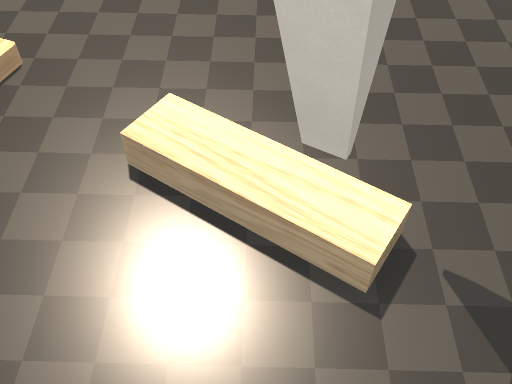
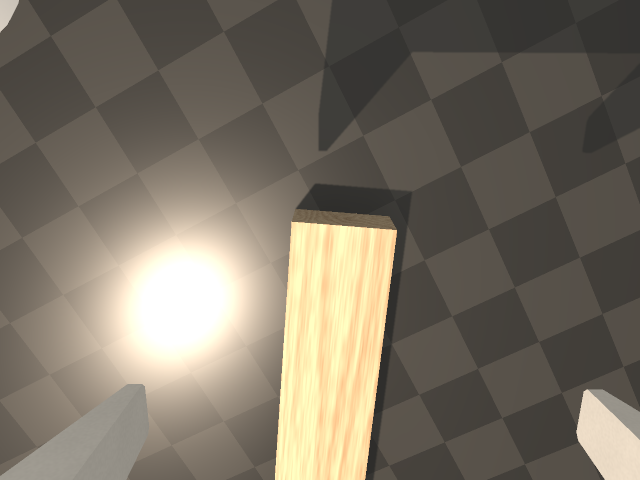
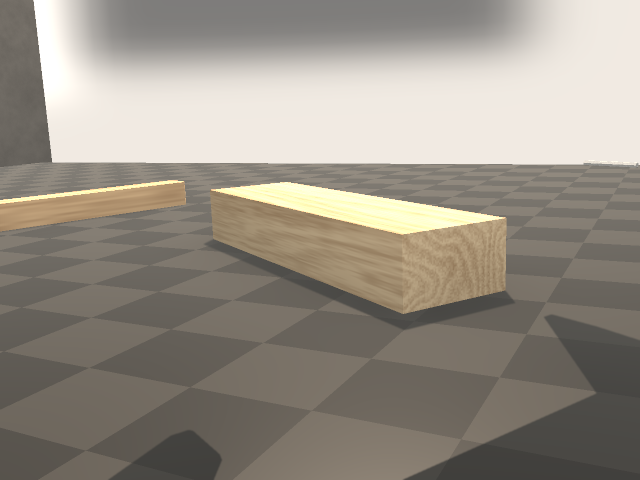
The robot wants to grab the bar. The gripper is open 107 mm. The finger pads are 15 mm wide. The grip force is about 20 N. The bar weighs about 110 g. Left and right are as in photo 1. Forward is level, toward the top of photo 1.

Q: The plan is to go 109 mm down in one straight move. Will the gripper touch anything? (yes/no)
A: no
